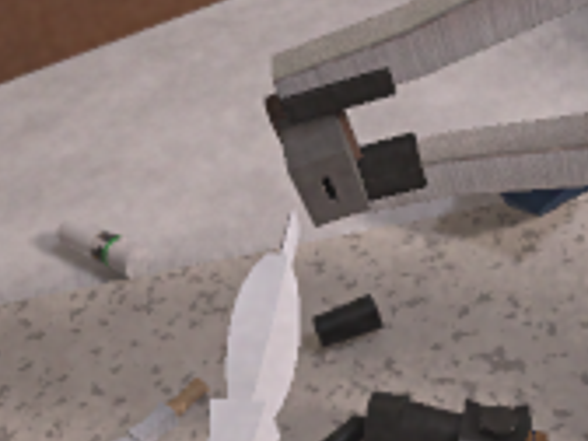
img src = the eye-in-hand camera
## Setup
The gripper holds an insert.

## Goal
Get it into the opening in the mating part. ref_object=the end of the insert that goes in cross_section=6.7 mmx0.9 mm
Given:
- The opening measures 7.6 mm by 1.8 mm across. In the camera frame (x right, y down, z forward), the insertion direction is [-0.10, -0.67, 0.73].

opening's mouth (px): (330, 190)
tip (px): (295, 216)
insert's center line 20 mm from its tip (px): (276, 293)
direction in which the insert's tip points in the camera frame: [0.22, -0.67, 0.71]
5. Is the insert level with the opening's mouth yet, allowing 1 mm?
yes
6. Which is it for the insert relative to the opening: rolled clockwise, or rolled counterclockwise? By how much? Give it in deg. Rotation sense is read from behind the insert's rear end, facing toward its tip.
Unclear from this view: somewhere between 13° clockwise and 22° counterclockwise. I'd look again from closer, or from another side.
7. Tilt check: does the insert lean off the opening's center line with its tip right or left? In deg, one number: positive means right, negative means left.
18
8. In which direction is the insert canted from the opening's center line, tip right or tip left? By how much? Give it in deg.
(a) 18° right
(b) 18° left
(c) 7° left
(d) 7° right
a
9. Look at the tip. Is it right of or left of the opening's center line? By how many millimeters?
left, 7.8 mm
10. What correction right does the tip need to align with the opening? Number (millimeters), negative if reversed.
7.8
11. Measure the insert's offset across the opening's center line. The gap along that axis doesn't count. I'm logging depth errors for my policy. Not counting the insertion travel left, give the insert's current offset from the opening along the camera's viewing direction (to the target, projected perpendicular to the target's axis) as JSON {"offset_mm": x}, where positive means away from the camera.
{"offset_mm": 4.1}
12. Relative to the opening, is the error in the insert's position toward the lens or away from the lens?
Away from the lens
